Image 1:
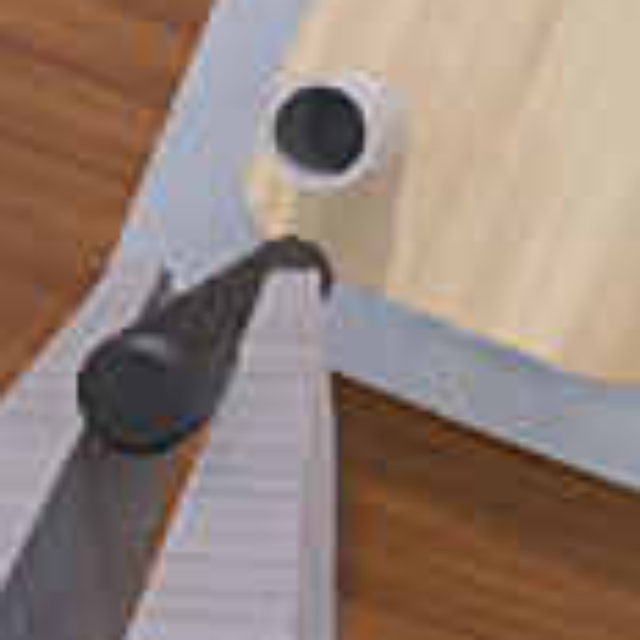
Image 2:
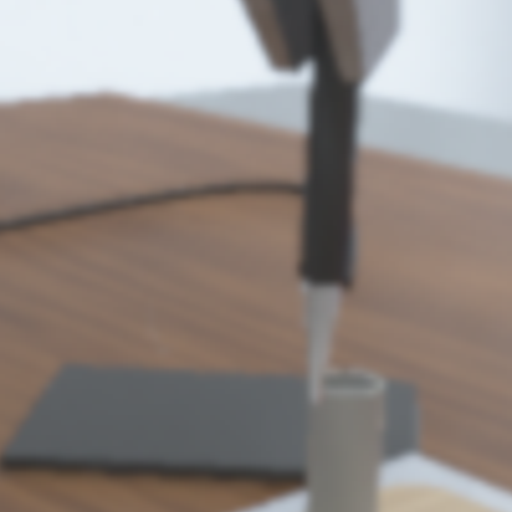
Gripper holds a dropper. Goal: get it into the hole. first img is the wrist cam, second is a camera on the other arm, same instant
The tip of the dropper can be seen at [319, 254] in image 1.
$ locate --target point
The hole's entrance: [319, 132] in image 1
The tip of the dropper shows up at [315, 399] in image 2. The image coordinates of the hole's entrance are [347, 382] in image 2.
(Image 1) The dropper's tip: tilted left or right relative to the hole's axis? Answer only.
left

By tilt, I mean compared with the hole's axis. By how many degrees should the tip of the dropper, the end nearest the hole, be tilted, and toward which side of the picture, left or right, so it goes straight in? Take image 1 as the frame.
2° to the right

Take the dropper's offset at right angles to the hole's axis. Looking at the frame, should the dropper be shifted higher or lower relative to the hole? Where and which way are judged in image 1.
Higher

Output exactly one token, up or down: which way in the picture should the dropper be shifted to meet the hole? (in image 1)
up

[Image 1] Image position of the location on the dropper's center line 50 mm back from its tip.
[244, 313]

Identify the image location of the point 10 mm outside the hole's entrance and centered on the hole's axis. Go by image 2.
[350, 329]

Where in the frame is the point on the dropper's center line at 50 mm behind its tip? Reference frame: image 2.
[333, 112]

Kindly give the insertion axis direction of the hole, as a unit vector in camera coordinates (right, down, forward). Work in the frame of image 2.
[-0.05, 0.96, 0.28]

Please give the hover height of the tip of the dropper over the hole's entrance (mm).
1.2 mm

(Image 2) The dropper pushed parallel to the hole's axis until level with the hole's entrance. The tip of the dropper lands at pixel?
[314, 406]

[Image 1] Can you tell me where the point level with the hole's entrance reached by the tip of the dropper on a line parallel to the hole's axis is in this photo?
[321, 253]

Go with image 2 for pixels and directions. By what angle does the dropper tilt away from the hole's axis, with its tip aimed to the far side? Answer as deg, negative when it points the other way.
+1

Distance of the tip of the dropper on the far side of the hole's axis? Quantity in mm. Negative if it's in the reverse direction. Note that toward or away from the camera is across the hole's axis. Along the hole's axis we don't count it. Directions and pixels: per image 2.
-12.8
